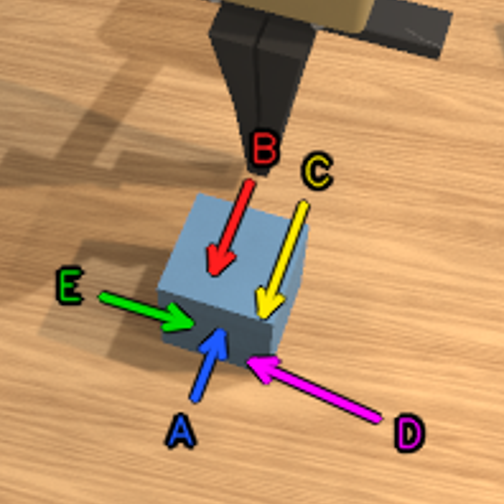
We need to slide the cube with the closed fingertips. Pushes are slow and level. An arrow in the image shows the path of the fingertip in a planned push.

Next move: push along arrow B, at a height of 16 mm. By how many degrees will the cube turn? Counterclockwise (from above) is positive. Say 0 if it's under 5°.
13
